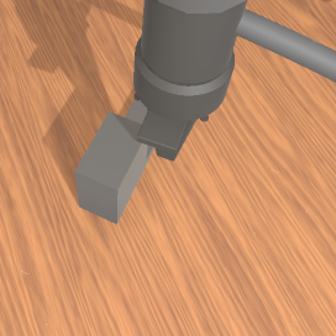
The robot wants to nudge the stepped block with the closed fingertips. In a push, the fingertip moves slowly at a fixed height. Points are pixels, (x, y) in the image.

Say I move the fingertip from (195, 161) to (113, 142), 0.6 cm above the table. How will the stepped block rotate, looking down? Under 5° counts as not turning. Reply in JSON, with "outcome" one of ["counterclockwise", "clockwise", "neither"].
{"outcome": "counterclockwise"}
